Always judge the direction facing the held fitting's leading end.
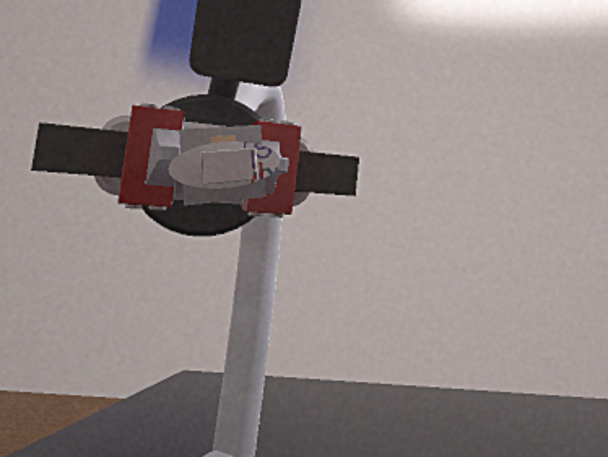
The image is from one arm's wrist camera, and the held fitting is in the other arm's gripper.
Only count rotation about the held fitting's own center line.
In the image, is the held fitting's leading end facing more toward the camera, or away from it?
toward
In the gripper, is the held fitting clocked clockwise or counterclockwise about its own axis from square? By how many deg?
counterclockwise, 10.8 deg
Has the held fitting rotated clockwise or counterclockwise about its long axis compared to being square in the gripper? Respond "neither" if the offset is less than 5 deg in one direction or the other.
counterclockwise
